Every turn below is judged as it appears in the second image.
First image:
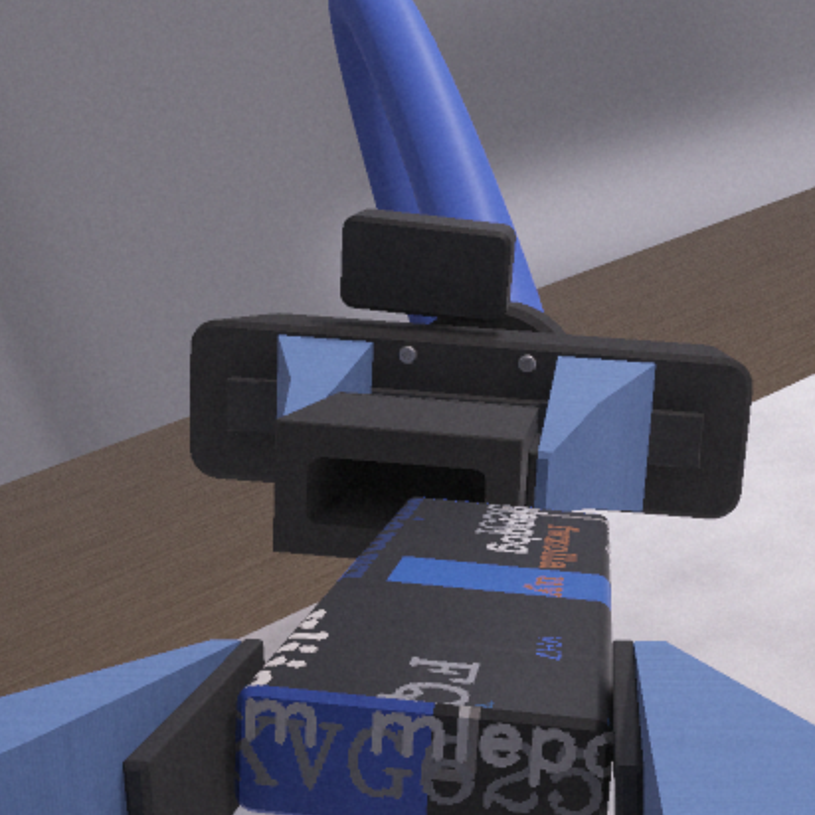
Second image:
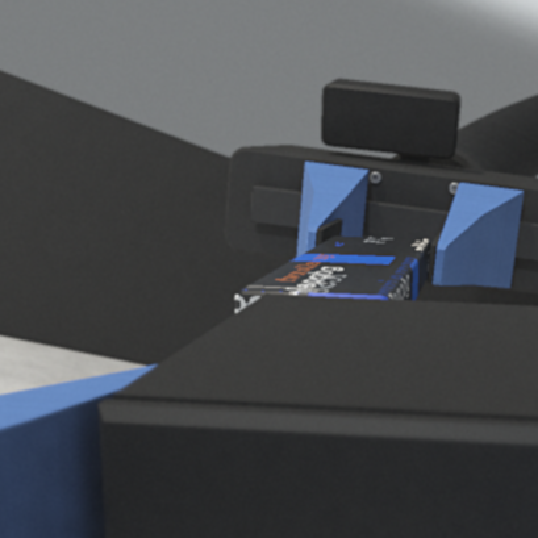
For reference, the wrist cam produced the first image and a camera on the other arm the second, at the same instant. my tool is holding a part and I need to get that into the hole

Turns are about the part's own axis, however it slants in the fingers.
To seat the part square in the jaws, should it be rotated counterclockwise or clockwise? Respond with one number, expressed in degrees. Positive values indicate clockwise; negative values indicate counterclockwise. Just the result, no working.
5.8
